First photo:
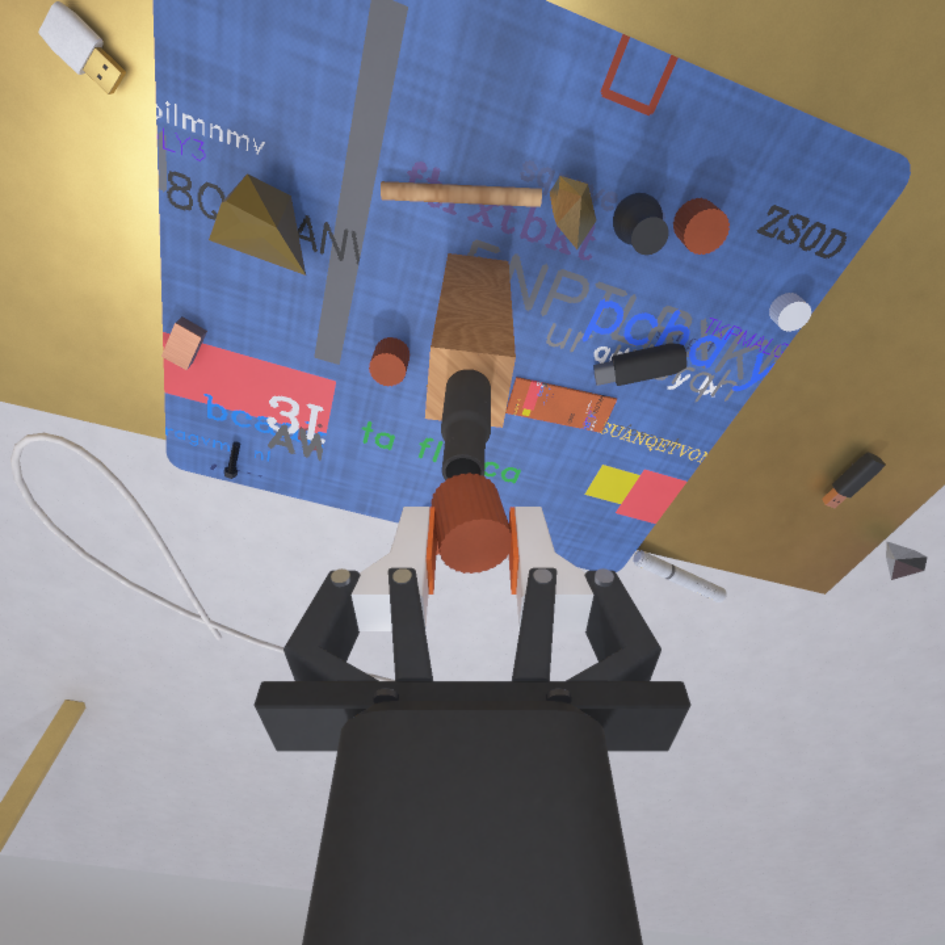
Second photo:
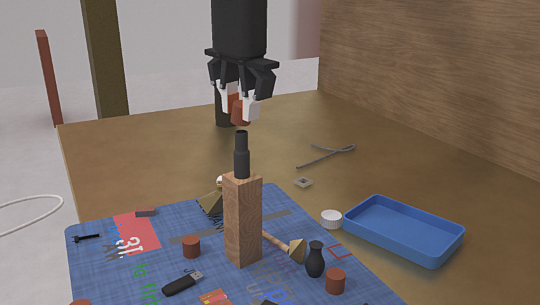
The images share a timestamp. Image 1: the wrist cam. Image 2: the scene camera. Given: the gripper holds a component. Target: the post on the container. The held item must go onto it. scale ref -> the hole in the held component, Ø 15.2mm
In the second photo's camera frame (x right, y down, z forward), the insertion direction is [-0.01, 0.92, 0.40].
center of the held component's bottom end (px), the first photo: (464, 500)
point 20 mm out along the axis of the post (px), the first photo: (460, 515)
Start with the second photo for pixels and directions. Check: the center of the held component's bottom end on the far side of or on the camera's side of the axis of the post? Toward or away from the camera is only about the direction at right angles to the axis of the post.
camera's side
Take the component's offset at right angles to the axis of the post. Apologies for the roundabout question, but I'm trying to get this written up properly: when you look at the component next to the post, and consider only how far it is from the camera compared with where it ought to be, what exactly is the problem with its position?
It's too close to the camera
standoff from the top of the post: 12 mm
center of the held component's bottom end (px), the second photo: (240, 121)
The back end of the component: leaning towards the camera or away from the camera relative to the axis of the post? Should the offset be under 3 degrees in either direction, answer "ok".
towards
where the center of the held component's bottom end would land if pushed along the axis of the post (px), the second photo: (240, 132)
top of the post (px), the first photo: (463, 472)
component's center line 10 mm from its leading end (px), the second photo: (241, 113)
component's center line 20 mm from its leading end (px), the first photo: (476, 546)
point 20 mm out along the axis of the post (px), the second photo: (241, 113)
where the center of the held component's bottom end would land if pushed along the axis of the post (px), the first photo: (466, 476)
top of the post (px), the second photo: (241, 131)
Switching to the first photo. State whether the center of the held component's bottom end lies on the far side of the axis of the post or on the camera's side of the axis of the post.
far side
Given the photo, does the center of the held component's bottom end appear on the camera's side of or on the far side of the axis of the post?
far side
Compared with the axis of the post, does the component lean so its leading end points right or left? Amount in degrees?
left, 11.4 degrees
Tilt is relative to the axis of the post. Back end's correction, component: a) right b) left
b
